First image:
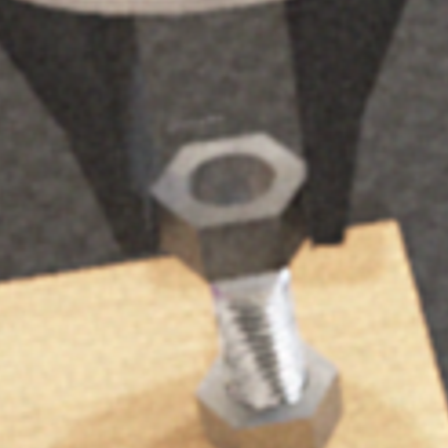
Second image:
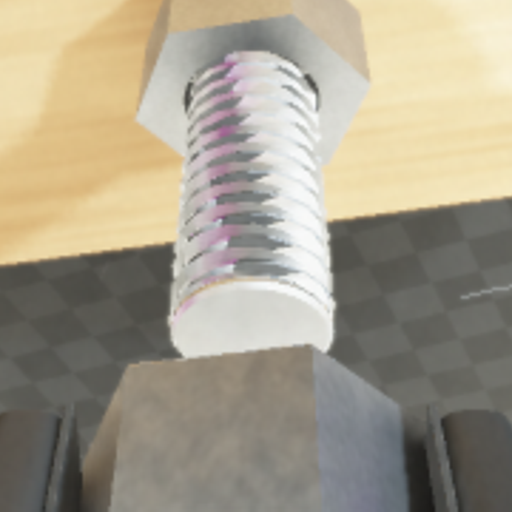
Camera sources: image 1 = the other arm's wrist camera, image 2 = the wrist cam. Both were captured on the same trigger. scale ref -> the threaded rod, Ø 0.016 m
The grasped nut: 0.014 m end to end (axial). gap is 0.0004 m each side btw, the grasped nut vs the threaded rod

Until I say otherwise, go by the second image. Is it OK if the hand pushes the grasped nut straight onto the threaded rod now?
Yes. It's lined up and straight, so push it straight on.

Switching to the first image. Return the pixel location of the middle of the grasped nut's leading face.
(240, 236)

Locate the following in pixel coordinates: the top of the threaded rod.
(247, 271)

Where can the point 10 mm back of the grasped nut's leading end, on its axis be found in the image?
(233, 194)

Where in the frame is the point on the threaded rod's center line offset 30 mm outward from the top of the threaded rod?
(225, 145)

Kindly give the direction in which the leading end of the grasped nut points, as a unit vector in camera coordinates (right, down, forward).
[0.00, 0.76, 0.65]

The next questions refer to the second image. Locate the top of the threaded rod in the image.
(252, 336)

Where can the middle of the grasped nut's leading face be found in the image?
(251, 438)

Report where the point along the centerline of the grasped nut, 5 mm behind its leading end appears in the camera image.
(251, 506)

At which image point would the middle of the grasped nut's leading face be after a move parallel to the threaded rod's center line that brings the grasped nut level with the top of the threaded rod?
(251, 337)

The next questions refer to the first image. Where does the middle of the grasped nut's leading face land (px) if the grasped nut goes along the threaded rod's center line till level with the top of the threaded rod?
(247, 271)
